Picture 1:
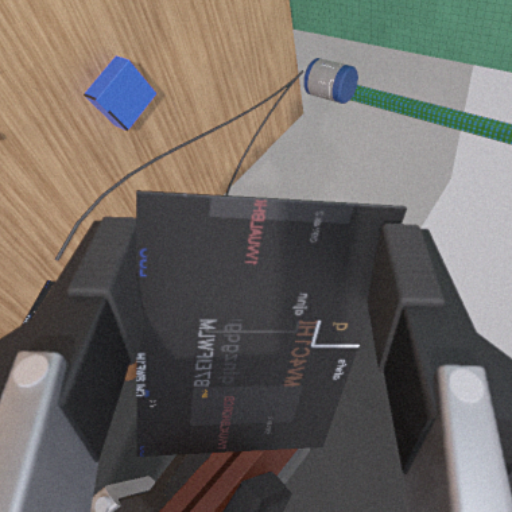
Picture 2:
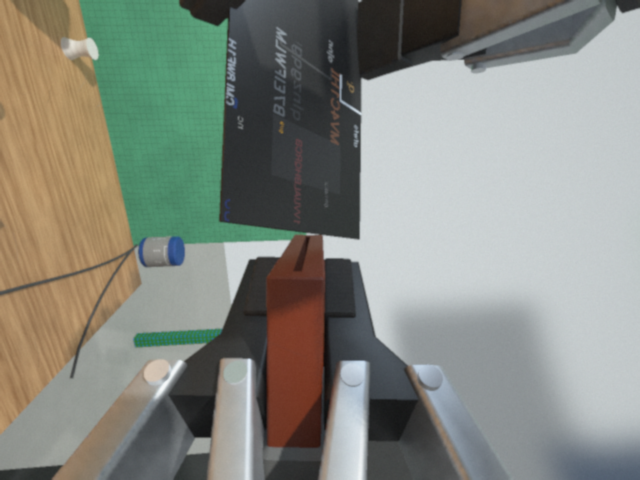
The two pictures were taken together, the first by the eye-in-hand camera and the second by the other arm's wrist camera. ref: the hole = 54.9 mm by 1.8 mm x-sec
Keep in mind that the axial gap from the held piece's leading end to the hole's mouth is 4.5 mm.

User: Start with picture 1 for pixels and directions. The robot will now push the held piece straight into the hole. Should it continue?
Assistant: No. Swing the held piece's back end 10° left and 8° towards the camera, pivoting on its tip. Turn it 41° counterclockwise, as seen from its back end. Then guide it straight in.
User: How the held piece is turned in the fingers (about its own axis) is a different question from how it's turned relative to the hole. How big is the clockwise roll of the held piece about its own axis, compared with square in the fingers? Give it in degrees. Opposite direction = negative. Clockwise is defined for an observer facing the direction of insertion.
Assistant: -10
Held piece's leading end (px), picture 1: [233, 450]
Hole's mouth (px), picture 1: [234, 456]
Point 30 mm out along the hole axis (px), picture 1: [228, 410]
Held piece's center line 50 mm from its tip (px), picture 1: [255, 329]
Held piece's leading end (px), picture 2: [304, 232]
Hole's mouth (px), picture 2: [304, 248]
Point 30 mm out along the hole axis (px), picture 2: [306, 139]
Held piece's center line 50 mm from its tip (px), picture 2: [308, 63]
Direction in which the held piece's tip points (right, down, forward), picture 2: [-0.02, 1.00, -0.08]
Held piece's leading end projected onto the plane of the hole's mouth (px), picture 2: [304, 248]
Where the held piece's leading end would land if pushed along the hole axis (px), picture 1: [234, 456]
